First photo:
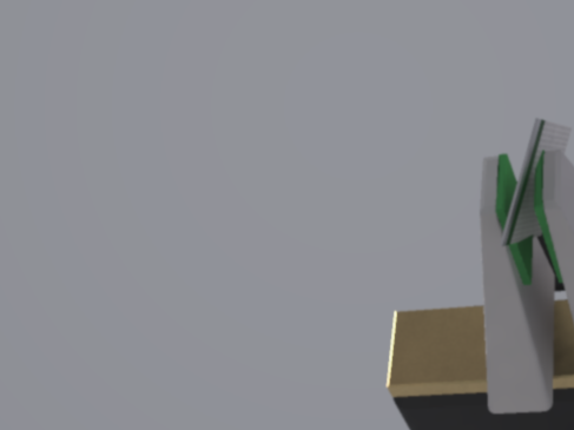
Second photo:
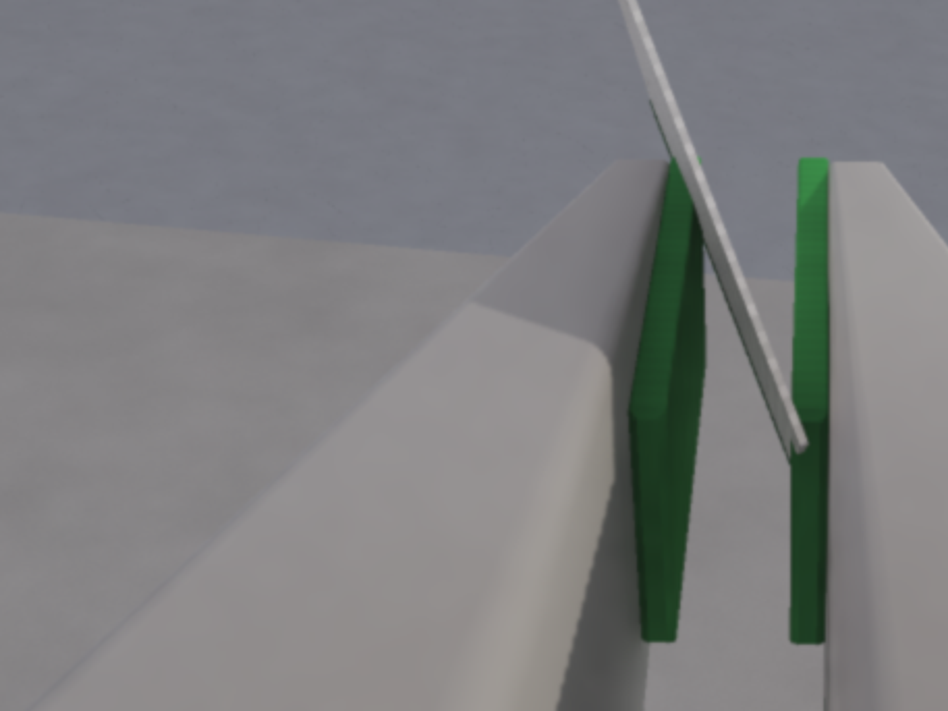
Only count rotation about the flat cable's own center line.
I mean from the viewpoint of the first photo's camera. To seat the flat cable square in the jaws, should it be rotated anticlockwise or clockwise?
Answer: Anticlockwise

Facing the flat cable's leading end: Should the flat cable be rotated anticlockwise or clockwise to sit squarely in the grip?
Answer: Anticlockwise

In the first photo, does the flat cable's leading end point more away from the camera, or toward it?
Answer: Toward
